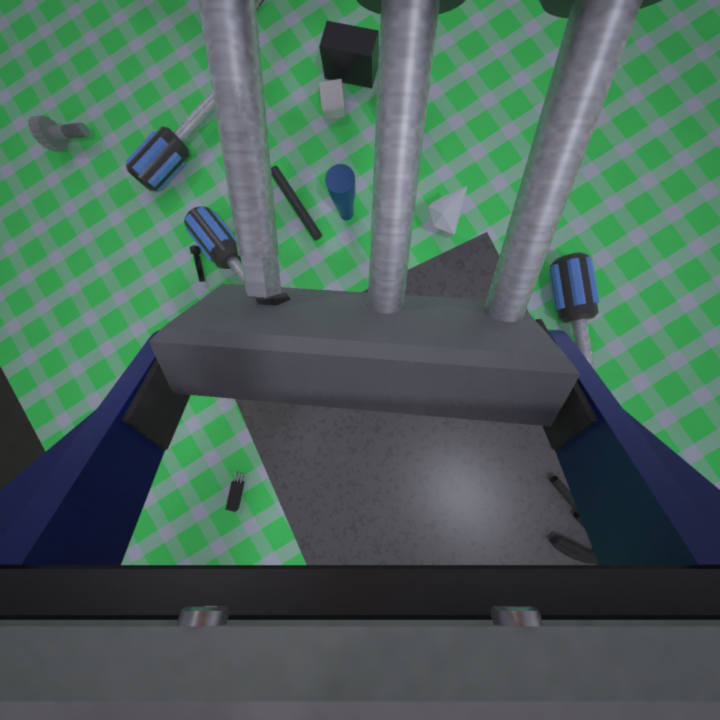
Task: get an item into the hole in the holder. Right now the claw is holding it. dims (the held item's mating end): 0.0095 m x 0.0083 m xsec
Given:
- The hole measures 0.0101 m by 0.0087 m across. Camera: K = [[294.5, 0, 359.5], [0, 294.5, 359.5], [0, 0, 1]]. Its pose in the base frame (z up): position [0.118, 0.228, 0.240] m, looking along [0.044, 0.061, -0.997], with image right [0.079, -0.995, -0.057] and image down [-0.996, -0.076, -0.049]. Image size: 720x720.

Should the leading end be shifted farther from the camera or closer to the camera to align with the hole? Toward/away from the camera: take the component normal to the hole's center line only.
Farther
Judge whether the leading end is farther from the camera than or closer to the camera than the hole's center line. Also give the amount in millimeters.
2 mm closer
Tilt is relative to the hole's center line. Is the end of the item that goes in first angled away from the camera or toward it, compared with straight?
toward
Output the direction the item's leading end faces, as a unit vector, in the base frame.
[-0.85, 0.00, -0.53]
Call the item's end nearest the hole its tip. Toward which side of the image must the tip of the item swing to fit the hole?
Right
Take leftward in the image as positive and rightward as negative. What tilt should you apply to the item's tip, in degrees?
-2°
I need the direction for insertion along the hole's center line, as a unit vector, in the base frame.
[-0.80, 0.00, -0.60]
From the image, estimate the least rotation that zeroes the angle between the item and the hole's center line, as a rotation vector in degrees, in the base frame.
[0, -5, 0]
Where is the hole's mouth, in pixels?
(273, 298)
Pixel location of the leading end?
(263, 294)
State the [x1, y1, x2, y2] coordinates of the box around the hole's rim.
[255, 292, 290, 305]
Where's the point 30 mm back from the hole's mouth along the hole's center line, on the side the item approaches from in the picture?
(253, 167)
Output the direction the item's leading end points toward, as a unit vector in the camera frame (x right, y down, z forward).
[-0.04, 0.87, 0.49]
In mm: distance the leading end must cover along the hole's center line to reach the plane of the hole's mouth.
2 mm
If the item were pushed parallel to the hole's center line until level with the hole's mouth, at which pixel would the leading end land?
(265, 302)
